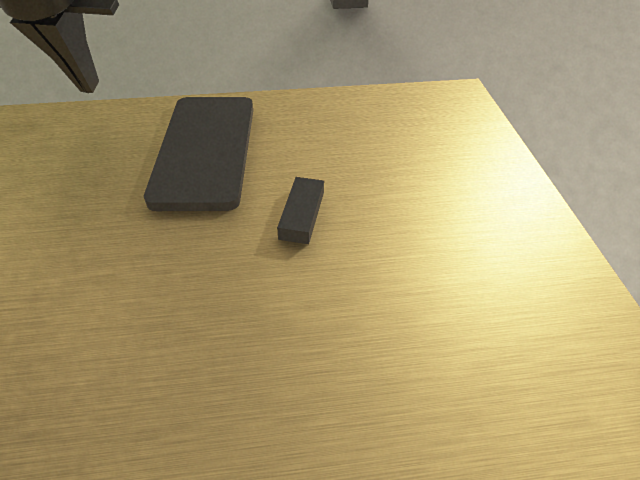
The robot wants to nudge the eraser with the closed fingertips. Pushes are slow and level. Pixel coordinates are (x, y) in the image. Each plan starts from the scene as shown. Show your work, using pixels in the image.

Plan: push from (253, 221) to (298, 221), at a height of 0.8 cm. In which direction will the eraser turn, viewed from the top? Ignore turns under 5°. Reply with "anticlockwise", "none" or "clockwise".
Center of mass: (302, 208)
Looking along the push, its line passes 1.4 cm right of the center of mass.
Pushing on the right turns it counterclockwise.
Answer: anticlockwise

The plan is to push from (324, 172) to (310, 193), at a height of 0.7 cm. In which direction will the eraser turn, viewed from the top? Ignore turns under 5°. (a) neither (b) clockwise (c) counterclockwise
Center of mass: (302, 208)
Looking along the push, its line passes 0.1 cm right of the center of mass.
That leaves almost no lever to turn it.
Answer: a

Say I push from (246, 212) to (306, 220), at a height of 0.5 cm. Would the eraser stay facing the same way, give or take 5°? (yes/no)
Center of mass: (302, 208)
Looking along the push, its line passes 1.1 cm right of the center of mass.
Pushing on the right turns it counterclockwise.
Answer: no
